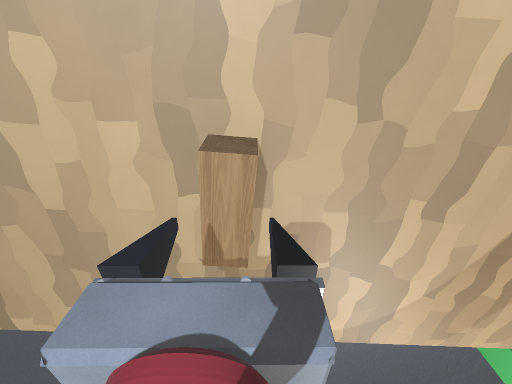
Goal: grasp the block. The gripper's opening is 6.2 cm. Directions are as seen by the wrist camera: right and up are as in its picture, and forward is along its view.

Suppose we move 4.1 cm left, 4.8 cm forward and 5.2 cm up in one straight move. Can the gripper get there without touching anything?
No

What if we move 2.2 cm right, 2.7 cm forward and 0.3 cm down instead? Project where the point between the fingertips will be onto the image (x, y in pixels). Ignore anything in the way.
(255, 221)

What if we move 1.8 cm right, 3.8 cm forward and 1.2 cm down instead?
(251, 231)
